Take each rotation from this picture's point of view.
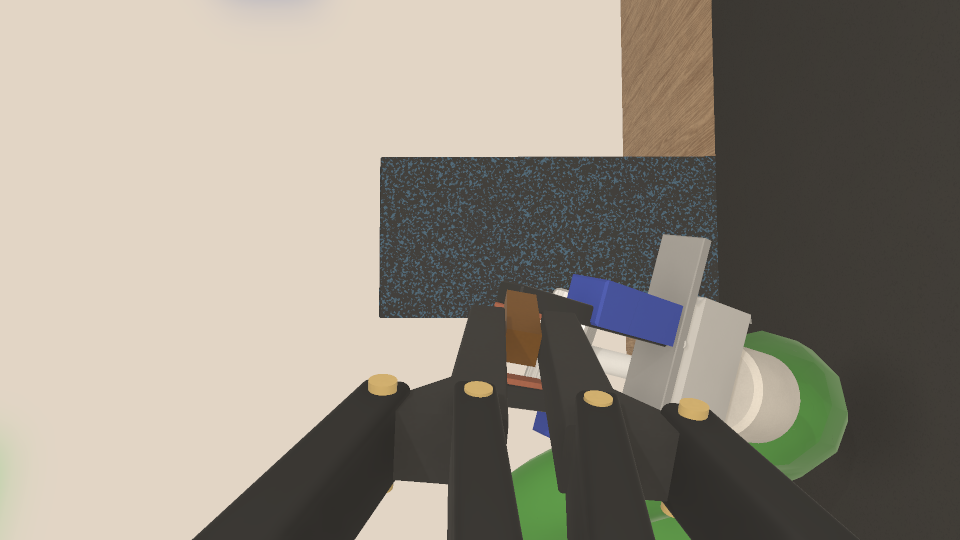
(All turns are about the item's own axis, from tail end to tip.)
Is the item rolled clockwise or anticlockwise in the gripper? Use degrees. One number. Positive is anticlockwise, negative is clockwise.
-6
